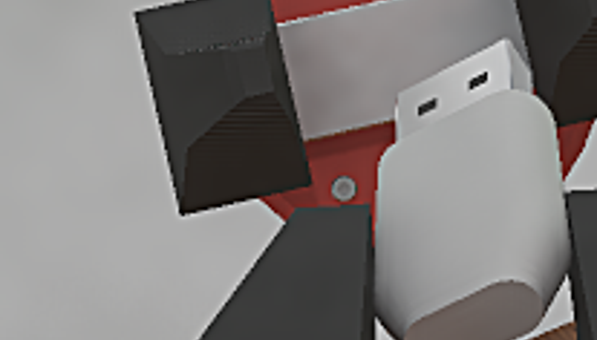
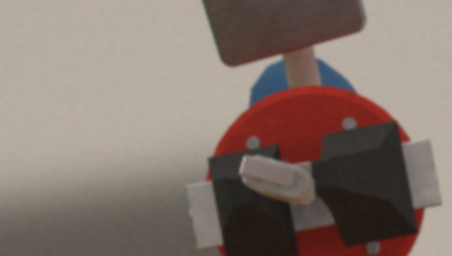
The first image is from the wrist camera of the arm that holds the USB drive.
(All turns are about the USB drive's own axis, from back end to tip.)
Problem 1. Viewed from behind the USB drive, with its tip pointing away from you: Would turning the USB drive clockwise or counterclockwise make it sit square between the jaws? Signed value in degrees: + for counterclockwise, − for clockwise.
-26
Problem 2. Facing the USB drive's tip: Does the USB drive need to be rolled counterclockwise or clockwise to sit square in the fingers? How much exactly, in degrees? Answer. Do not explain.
counterclockwise, 26°
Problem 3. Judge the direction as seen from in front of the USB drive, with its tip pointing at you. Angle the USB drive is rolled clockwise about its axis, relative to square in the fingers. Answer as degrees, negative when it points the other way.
26
